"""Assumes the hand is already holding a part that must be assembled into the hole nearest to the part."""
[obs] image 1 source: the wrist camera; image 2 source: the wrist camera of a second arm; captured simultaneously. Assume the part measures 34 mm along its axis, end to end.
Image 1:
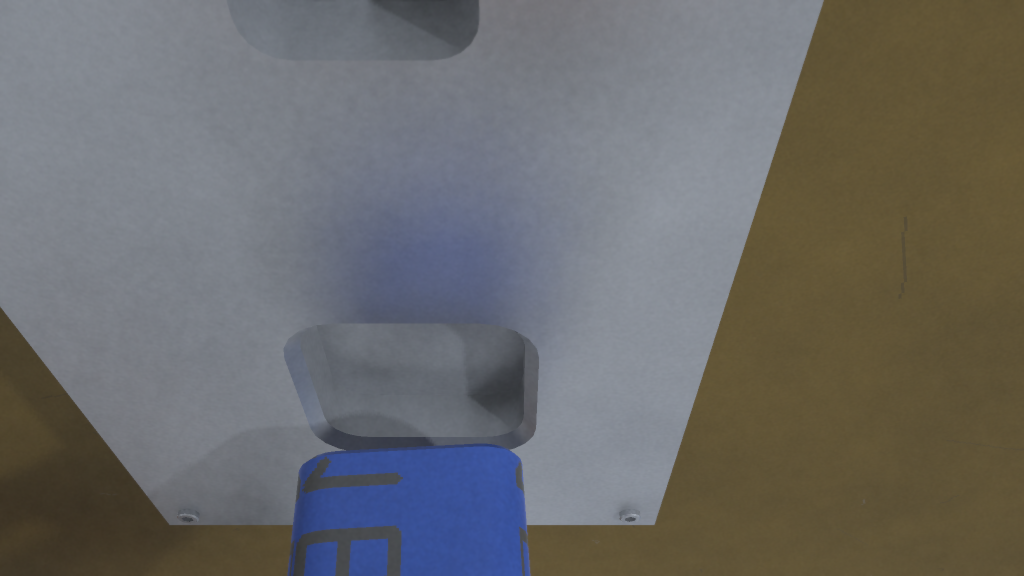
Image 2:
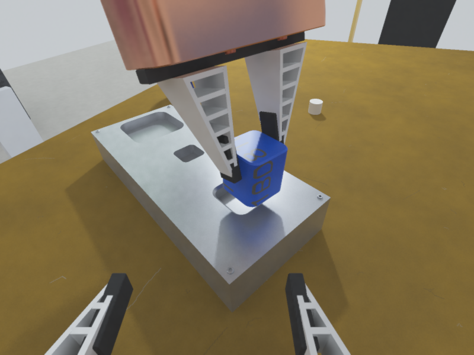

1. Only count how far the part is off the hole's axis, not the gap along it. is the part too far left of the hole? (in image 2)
no

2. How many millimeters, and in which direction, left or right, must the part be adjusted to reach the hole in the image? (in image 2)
7 mm, left
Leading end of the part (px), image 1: [417, 492]
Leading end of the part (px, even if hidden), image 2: [251, 187]

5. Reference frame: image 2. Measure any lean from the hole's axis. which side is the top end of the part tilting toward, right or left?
right

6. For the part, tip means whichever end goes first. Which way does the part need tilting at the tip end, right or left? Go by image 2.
Right
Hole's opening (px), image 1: [417, 395]

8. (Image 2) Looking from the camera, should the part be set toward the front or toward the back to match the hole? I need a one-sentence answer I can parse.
It should be set toward the back.

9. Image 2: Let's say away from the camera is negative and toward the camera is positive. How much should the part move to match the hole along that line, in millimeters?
-7 mm
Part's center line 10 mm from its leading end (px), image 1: [416, 556]
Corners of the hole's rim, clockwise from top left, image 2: [211, 191], [243, 172], [273, 192], [240, 215]
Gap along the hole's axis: 11 mm
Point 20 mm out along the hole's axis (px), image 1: [407, 519]
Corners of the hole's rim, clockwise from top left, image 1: [289, 332], [525, 332], [523, 447], [329, 447]
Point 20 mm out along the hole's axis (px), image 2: [241, 171]
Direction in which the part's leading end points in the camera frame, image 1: [-0.06, -0.78, 0.62]
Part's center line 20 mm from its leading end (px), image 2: [253, 164]
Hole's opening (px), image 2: [242, 192]

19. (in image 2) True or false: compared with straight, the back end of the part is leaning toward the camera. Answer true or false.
false
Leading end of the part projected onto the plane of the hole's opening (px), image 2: [251, 199]
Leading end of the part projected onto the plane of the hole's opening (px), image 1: [422, 428]
